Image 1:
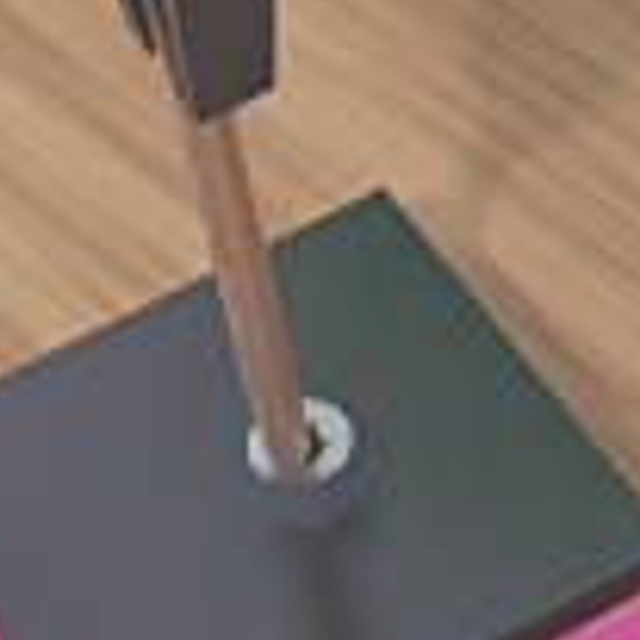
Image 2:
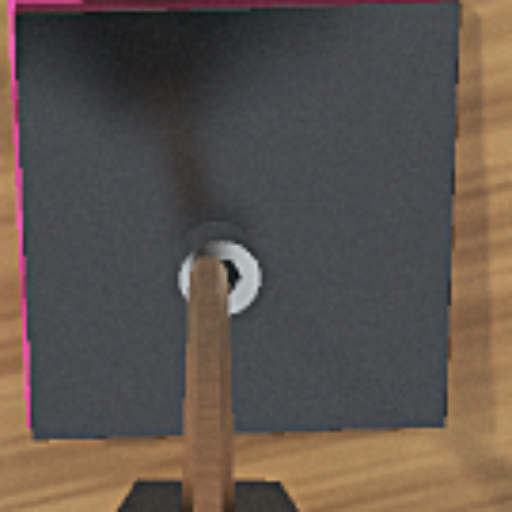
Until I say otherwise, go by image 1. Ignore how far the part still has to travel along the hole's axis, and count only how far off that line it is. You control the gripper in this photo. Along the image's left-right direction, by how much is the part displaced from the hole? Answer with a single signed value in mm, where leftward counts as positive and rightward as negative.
+1.3 mm
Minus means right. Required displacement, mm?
-1.3 mm
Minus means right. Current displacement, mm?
1.3 mm
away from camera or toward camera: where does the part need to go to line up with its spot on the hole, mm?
away from camera, 2.0 mm
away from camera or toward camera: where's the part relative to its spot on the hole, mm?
toward camera, 2.0 mm
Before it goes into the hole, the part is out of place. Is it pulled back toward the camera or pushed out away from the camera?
Pulled back
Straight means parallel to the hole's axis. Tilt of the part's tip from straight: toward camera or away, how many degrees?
Away, 3°
